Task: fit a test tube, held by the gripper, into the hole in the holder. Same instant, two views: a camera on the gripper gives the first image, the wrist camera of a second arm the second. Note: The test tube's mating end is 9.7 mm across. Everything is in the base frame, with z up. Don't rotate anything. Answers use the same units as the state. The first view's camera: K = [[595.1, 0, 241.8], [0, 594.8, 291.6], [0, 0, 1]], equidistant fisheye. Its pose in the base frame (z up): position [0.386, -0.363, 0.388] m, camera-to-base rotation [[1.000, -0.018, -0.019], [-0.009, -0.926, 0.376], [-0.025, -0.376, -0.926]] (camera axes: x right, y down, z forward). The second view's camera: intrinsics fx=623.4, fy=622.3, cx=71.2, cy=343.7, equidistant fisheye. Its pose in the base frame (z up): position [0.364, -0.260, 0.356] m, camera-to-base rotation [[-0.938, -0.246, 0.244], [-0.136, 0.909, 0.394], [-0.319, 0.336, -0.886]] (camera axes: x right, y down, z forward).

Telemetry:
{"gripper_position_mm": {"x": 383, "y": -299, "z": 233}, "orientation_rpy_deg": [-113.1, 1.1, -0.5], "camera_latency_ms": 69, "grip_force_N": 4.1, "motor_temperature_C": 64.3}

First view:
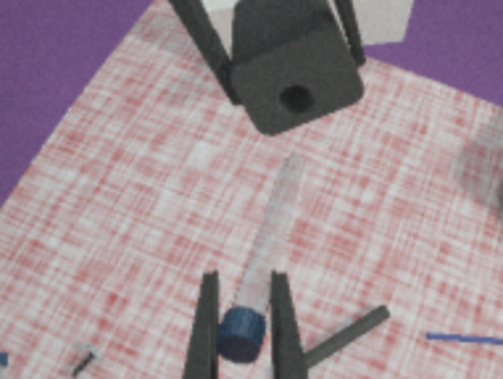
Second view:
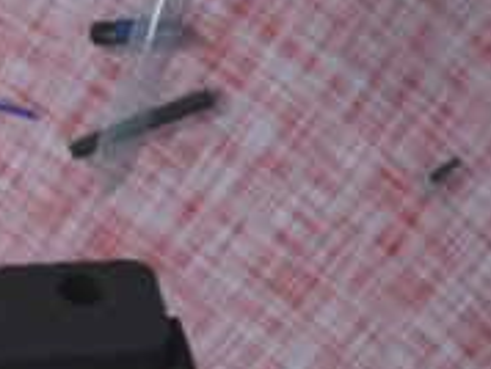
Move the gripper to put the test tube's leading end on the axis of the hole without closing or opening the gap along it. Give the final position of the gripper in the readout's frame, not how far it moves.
{"x": 383, "y": -294, "z": 245}
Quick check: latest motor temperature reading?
64.3 C
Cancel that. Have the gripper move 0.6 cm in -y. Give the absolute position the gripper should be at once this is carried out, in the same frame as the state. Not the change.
{"x": 383, "y": -305, "z": 233}
